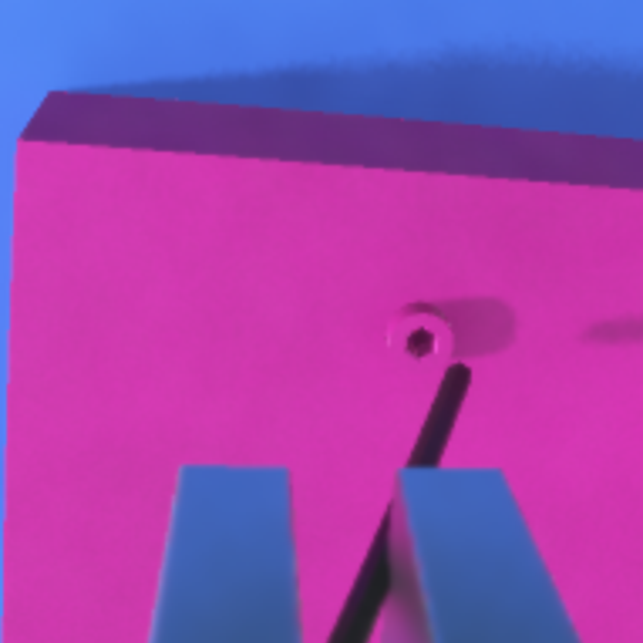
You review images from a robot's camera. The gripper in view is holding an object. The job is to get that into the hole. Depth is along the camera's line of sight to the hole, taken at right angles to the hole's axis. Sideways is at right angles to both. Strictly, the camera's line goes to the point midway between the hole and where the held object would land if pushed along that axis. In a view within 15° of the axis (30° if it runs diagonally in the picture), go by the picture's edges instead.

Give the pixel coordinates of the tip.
(459, 373)
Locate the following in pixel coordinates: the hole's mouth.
(421, 344)
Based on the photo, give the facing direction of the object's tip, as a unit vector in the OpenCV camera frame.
[0.33, -0.27, 0.91]
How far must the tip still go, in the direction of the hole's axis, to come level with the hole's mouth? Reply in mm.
5 mm
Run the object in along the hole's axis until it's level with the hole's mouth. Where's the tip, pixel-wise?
(453, 358)
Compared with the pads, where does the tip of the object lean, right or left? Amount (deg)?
Right, 18 degrees
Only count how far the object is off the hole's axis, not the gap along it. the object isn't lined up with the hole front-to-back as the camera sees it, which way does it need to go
forward, toward the camera
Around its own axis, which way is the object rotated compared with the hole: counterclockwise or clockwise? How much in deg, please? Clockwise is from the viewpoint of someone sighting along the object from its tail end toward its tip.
Unclear from this view: probably between 23 degrees clockwise and 9 degrees counterclockwise. A closer look or another angle would help.
